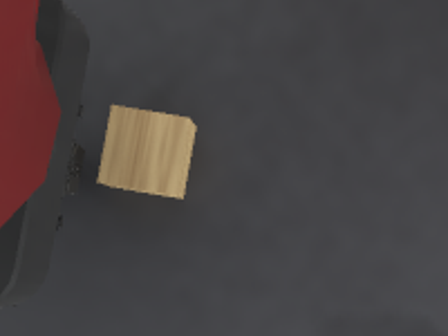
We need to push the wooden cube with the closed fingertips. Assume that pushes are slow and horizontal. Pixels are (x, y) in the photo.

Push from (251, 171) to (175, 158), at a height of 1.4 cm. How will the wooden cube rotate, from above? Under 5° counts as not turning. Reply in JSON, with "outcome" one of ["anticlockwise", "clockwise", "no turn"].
{"outcome": "no turn"}
